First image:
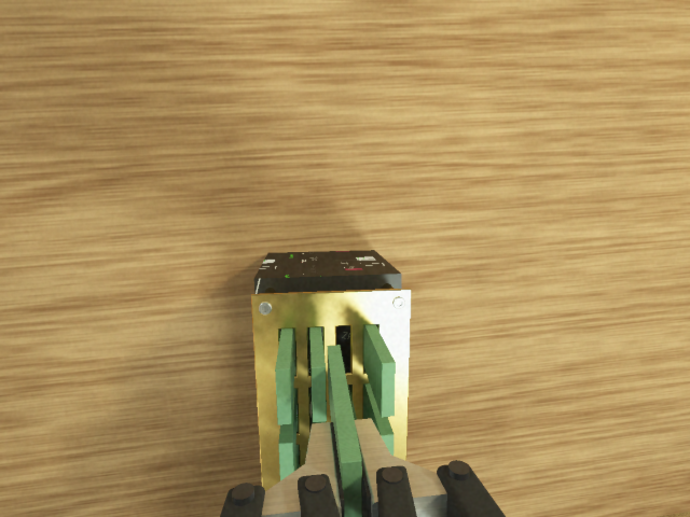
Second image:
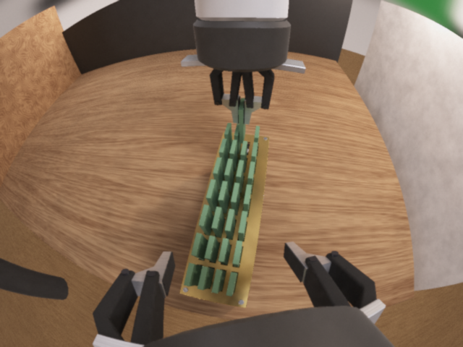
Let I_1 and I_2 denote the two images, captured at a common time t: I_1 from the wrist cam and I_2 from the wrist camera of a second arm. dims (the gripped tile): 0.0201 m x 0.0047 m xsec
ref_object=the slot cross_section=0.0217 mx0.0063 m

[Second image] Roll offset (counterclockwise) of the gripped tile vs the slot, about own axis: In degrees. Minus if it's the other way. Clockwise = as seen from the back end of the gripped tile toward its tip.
1
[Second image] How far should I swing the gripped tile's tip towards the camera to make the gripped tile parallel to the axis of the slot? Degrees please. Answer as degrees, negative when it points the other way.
4
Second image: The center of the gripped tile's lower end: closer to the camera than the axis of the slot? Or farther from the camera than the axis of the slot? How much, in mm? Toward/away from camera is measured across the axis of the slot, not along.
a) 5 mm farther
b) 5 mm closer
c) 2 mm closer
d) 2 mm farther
d
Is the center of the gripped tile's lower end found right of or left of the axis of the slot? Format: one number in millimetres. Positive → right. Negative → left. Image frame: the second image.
-5
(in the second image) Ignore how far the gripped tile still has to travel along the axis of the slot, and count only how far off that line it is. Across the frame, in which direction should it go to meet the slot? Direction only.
right
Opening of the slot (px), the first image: [343, 350]
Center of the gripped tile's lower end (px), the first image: [334, 369]
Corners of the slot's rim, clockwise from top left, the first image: [336, 326], [351, 326], [351, 373], [336, 374]
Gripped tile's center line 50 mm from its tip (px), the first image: [349, 480]
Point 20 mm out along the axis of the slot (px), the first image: [349, 373]
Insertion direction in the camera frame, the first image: [-0.11, -0.19, 0.98]
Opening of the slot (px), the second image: [246, 148]
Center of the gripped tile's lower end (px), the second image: [242, 137]
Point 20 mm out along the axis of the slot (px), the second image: [247, 137]
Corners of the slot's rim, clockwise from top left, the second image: [245, 141], [250, 142], [247, 154], [243, 154]
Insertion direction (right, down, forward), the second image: [0.04, 0.53, 0.85]
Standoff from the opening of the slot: 18 mm
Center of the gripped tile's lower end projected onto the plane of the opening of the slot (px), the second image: [242, 146]
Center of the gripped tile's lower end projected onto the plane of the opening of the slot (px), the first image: [330, 348]
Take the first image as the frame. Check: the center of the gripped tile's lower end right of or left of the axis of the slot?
Left
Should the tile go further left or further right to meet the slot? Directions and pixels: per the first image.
right
